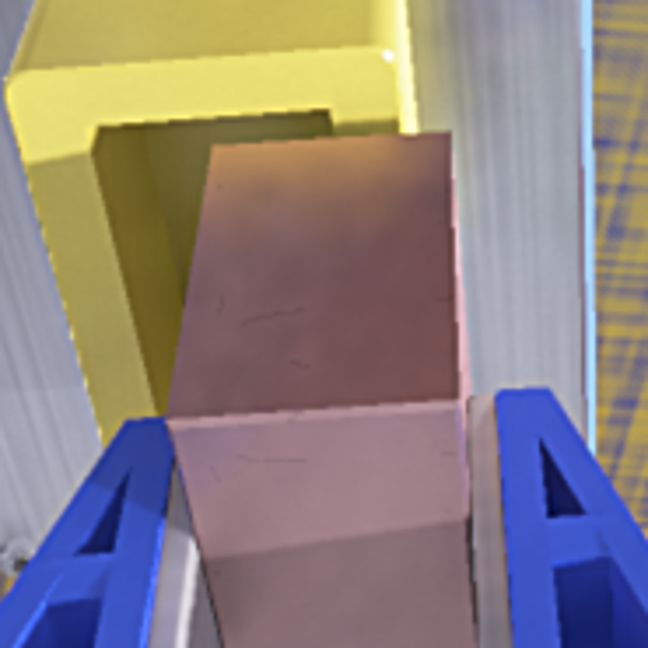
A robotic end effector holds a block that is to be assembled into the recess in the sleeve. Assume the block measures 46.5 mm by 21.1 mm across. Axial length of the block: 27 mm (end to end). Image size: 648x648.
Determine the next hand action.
Shift the block 11.1 mm left and 1.3 mm away from the camera. Then guide it straight in.

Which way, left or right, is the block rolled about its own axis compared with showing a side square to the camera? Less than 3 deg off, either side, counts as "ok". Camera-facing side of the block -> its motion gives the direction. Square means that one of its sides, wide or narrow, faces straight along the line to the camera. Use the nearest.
left

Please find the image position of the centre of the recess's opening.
[241, 297]

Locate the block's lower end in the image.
[355, 311]

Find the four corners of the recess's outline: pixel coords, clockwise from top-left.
[83, 126], [330, 107], [375, 441], [166, 457]

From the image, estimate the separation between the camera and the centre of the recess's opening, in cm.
14.6 cm

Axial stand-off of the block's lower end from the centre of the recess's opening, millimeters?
2.3 mm

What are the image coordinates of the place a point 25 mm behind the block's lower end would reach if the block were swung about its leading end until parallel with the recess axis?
[348, 574]

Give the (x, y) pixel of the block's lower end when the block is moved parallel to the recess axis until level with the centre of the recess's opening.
[356, 291]
